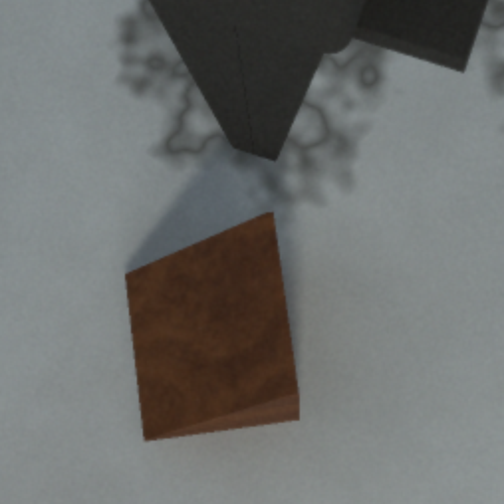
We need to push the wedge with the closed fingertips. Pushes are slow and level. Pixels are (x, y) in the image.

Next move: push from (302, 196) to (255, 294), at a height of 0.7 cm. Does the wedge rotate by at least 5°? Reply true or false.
false
